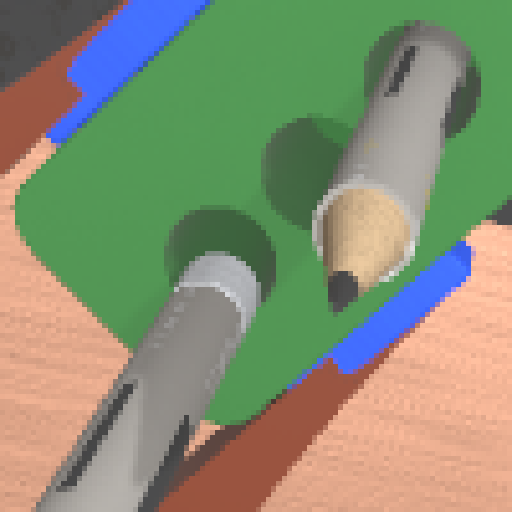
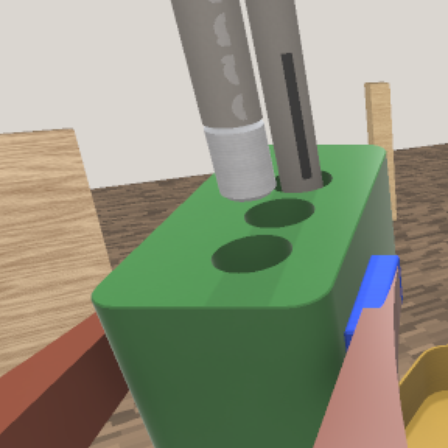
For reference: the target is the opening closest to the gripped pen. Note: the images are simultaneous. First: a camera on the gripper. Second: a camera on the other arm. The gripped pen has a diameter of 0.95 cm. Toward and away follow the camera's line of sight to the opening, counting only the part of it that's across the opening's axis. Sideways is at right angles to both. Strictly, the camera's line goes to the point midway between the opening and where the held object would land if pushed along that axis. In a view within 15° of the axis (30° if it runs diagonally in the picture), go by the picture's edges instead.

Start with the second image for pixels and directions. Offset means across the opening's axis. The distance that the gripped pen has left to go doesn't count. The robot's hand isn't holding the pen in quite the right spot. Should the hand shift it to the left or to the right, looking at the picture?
It should shift it to the left.
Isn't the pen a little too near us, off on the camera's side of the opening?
No
